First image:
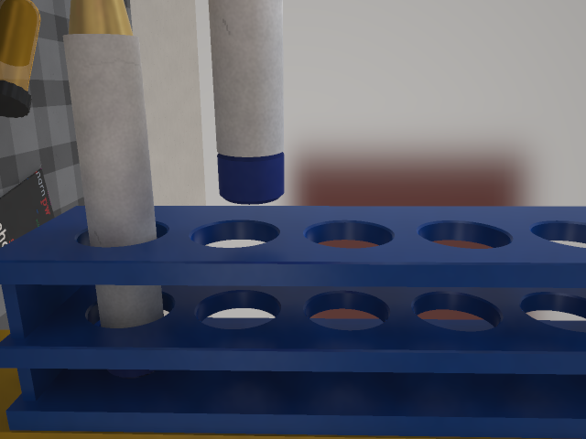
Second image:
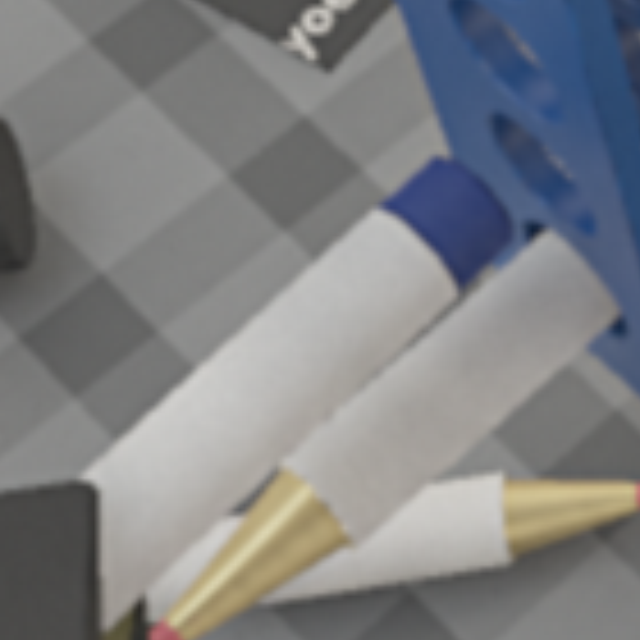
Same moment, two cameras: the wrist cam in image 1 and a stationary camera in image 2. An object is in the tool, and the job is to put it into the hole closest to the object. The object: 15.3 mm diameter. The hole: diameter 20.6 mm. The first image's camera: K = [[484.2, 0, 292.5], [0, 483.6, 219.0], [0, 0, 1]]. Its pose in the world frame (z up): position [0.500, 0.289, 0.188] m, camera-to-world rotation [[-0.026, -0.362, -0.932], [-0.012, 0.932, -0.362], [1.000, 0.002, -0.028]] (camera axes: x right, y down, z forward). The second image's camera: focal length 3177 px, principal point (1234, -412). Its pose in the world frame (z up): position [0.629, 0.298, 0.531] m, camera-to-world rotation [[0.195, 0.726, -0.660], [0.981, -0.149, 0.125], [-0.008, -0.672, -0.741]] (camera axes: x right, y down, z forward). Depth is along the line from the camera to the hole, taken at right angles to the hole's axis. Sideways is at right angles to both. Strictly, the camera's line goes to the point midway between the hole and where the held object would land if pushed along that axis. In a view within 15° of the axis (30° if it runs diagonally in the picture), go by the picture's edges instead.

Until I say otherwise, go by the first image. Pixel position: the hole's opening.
(235, 232)
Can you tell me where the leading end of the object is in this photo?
(252, 195)
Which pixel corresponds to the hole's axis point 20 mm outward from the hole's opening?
(231, 148)
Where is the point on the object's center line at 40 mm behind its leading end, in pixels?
(246, 12)
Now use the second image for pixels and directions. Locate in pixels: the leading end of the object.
(477, 195)
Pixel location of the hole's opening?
(541, 175)
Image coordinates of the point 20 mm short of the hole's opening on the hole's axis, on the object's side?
(421, 277)
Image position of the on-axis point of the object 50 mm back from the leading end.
(171, 480)
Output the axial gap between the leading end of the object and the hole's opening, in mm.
8.7 mm
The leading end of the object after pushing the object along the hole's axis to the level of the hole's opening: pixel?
(529, 151)
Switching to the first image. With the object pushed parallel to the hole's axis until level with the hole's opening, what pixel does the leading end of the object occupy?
(253, 230)
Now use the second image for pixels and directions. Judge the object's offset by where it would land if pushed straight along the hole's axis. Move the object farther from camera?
Yes
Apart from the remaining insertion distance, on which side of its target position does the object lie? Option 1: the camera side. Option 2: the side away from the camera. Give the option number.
1
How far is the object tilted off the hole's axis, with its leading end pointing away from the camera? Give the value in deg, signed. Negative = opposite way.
+2
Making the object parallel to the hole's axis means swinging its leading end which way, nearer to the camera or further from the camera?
Nearer
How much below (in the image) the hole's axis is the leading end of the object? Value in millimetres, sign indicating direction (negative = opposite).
-3.4
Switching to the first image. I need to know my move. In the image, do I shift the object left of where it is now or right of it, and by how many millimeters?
Left of it, 4.3 mm
